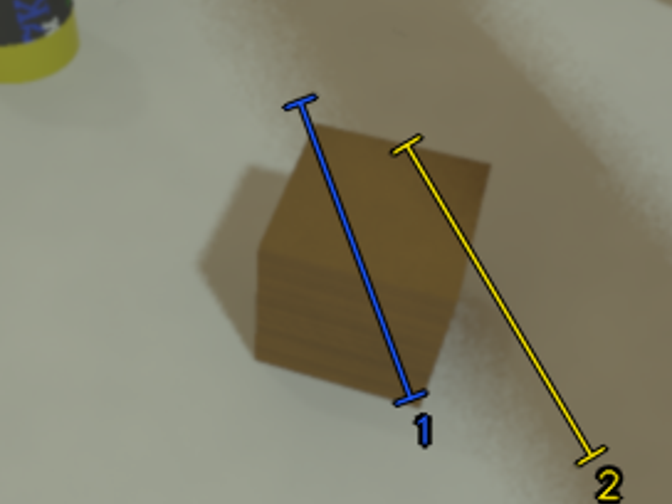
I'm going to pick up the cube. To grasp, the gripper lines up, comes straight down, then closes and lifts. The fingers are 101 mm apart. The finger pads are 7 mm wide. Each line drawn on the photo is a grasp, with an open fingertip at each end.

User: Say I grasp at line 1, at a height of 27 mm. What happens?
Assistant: It's held firmly, and lifts cleanly.
